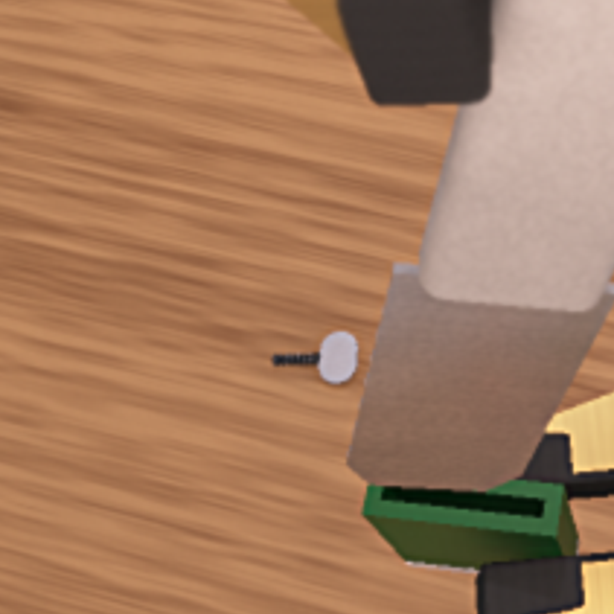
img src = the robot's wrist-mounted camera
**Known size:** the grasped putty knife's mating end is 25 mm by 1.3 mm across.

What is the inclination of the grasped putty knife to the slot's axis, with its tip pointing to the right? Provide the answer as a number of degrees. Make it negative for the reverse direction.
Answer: -16
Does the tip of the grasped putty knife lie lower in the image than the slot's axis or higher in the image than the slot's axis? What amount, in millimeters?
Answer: 2.8 mm lower
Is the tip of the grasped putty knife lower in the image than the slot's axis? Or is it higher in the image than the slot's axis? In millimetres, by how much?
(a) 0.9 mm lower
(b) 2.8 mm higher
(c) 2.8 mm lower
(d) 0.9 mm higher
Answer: c
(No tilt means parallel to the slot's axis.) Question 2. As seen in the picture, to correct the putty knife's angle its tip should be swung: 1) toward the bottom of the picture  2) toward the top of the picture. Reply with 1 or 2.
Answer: 2
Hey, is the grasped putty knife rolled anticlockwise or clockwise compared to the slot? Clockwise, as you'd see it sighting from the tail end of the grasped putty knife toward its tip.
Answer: Anticlockwise
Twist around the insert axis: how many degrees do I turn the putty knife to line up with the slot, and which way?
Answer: 8°, clockwise
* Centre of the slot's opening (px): [462, 499]
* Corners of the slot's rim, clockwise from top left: [384, 481], [545, 499], [542, 518], [380, 499]
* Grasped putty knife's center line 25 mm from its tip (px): [453, 420]
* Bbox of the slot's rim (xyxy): [380, 481, 545, 518]
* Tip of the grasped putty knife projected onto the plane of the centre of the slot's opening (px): [448, 517]
